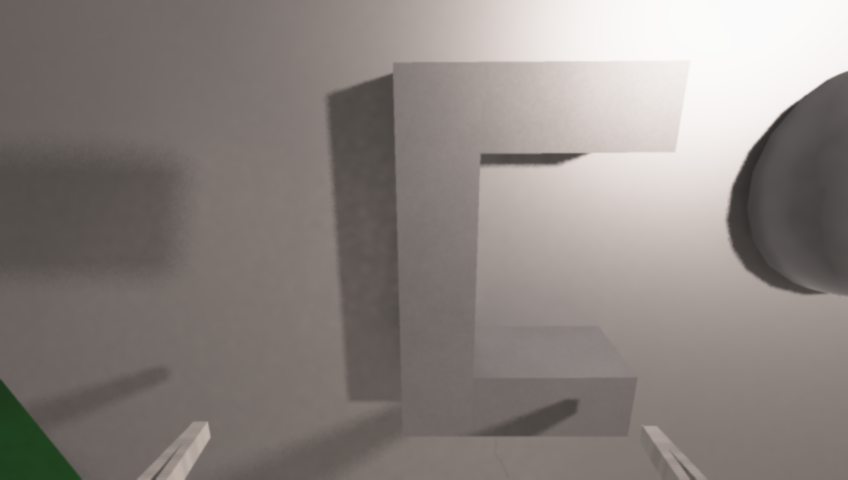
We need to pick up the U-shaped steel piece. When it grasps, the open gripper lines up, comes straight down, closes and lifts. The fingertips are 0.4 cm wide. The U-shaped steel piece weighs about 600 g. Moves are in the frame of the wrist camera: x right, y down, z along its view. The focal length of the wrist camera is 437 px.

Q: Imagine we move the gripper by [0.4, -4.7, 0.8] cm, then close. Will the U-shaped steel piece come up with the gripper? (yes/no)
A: yes

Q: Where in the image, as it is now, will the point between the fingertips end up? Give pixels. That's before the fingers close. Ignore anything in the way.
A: [442, 213]
